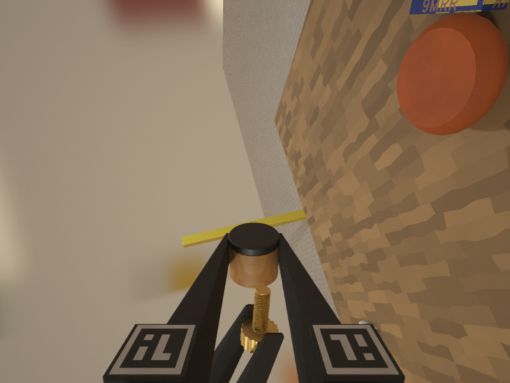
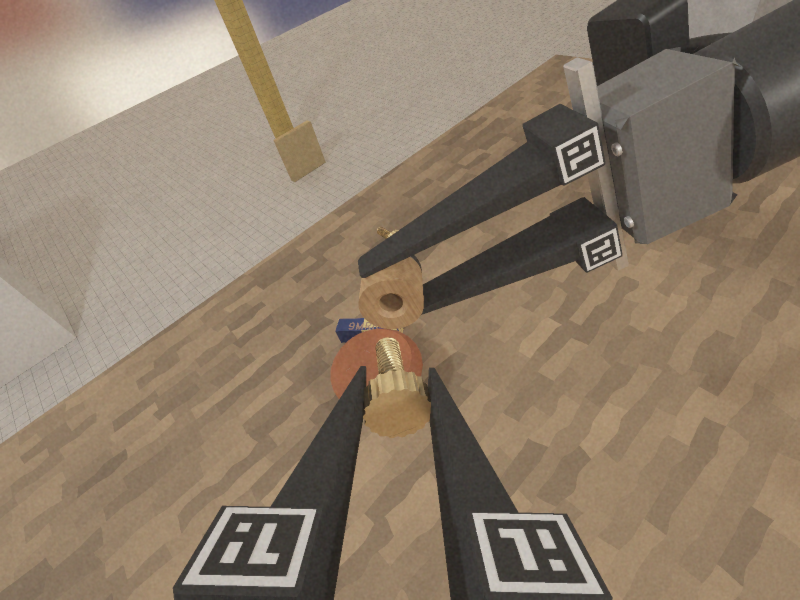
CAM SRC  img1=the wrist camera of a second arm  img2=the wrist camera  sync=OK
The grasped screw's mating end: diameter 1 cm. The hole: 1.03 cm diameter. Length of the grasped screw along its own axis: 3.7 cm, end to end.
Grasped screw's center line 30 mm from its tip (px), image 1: (259, 331)
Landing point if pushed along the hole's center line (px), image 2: (388, 317)
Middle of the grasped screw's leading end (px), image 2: (387, 346)

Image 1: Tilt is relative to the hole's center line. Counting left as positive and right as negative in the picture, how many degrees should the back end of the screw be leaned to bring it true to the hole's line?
-3°

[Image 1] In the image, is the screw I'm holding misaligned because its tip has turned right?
Yes
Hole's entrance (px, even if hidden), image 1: (253, 271)
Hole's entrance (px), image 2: (391, 305)
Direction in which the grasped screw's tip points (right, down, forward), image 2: [-0.13, -0.55, 0.83]
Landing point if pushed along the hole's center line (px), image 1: (263, 266)
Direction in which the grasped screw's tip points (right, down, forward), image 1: [0.06, -0.98, -0.21]
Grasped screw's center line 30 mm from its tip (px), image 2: (396, 400)
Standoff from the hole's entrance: 0.0170 m
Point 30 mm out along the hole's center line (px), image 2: (389, 358)
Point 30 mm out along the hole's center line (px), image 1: (253, 310)
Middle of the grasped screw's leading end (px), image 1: (262, 289)

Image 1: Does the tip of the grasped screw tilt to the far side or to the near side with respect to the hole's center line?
Far side

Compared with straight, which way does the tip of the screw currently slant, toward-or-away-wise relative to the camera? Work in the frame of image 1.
Away from the camera

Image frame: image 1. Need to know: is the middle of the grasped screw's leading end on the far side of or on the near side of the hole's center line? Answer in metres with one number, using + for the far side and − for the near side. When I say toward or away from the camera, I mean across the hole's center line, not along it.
0.0044
